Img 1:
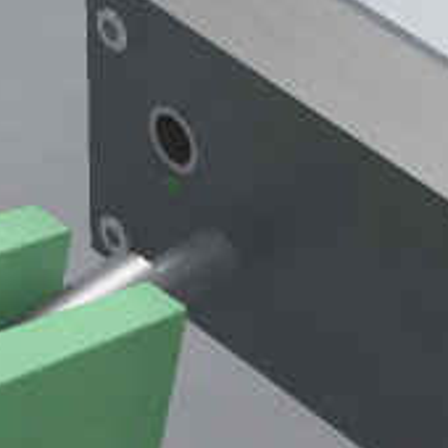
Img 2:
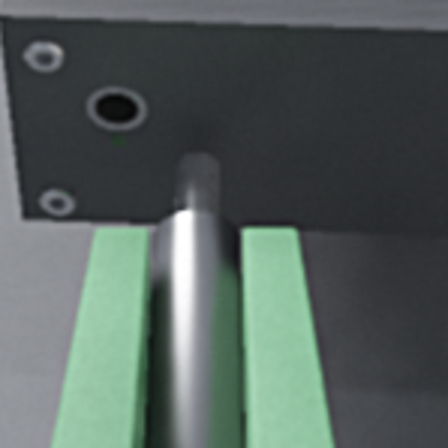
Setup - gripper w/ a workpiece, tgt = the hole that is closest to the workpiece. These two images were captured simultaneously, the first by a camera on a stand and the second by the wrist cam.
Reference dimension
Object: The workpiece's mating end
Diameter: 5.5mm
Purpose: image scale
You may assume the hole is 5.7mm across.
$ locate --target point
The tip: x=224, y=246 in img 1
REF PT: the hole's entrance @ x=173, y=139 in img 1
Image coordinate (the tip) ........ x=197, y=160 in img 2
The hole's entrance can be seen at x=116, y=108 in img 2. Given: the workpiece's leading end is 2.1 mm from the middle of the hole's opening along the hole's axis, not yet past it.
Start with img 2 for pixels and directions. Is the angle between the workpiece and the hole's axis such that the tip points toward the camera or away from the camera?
toward
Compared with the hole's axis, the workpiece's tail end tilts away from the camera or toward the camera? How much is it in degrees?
away, 2.9 degrees
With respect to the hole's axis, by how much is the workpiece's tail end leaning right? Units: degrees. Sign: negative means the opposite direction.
2.8
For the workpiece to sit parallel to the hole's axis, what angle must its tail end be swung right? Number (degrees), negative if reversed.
-2.8
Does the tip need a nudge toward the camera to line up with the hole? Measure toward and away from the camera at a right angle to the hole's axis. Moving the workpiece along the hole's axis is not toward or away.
yes
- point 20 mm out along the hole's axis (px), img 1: x=21, y=218
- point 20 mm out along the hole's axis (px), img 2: x=96, y=247
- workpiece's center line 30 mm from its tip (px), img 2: x=195, y=400
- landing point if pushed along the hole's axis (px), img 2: x=198, y=147
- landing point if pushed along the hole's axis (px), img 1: x=239, y=238
